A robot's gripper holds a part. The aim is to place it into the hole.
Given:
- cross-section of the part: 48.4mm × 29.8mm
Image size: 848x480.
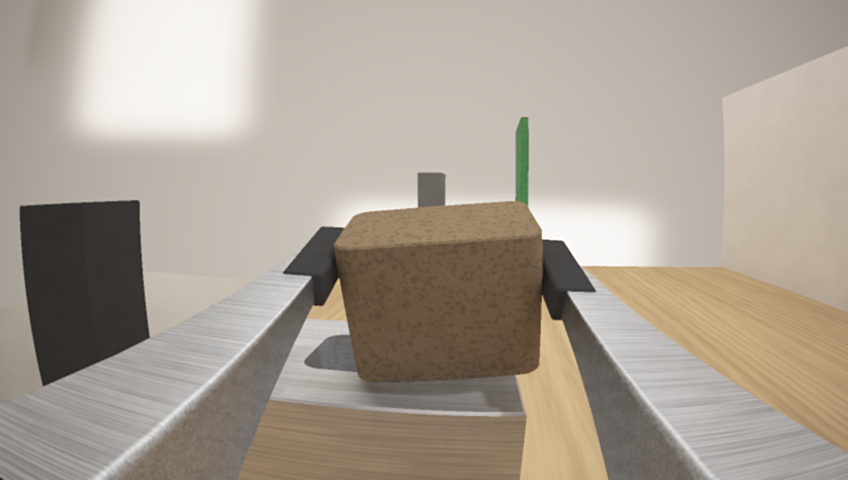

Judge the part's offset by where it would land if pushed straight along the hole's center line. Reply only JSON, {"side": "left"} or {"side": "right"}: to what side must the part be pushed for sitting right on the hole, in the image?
{"side": "left"}

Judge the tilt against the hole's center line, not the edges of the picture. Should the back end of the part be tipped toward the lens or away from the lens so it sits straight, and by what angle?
Away from the lens, 13.9°

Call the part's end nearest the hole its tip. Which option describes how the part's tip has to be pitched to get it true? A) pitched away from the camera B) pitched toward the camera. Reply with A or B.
B

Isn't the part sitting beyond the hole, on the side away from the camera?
No

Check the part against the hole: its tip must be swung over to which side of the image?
Left

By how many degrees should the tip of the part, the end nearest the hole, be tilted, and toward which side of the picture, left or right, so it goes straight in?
5.7° to the left

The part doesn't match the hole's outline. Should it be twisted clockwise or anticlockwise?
clockwise

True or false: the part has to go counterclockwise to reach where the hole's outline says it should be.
False.

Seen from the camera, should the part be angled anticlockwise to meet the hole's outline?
No
